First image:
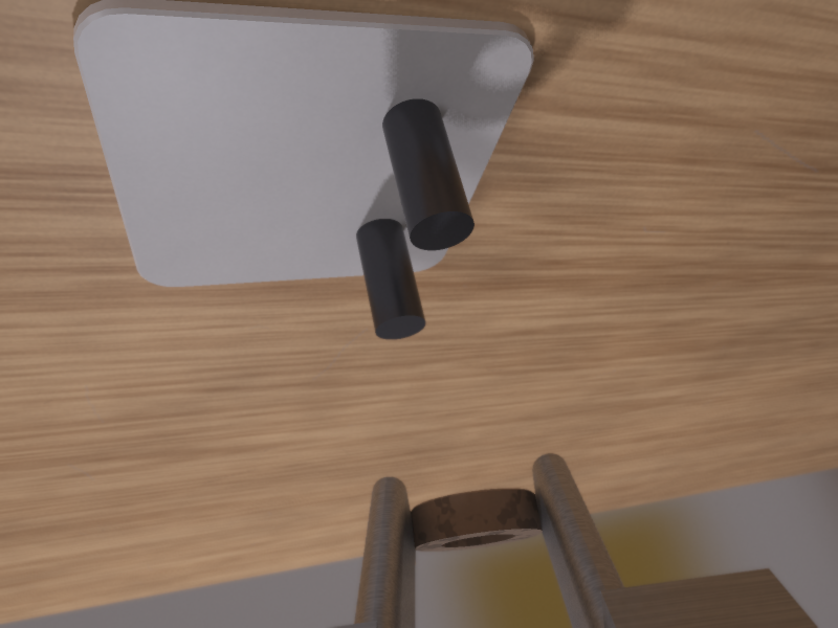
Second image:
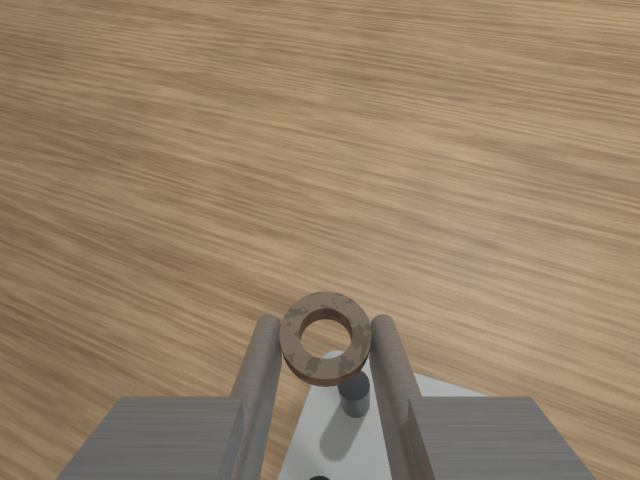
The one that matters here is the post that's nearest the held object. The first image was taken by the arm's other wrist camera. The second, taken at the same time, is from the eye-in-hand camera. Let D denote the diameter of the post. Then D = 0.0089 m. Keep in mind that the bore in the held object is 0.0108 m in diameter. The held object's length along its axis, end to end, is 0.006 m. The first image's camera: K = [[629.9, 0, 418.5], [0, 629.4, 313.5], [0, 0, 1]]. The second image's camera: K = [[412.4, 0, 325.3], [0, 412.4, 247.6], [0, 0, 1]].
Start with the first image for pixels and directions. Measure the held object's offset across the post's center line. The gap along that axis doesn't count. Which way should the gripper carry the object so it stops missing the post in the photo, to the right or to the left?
It should carry it to the left.

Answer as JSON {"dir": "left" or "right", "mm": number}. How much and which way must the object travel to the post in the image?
{"dir": "left", "mm": 4.8}

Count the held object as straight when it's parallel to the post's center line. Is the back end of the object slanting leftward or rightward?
It slants leftward.

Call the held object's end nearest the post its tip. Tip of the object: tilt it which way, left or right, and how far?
5° to the left
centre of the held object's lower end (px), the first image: (472, 502)
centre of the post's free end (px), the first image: (400, 328)
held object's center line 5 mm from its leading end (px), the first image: (477, 537)
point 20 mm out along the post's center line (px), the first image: (425, 440)
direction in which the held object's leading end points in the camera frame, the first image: [-0.12, -0.89, 0.45]
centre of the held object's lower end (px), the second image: (325, 342)
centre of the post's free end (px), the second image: (353, 384)
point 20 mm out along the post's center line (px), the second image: (350, 359)
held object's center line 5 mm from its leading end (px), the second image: (325, 333)
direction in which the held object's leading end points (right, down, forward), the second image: [0.00, 0.56, 0.83]
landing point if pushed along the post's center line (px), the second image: (335, 385)
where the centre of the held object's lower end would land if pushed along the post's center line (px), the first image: (428, 321)
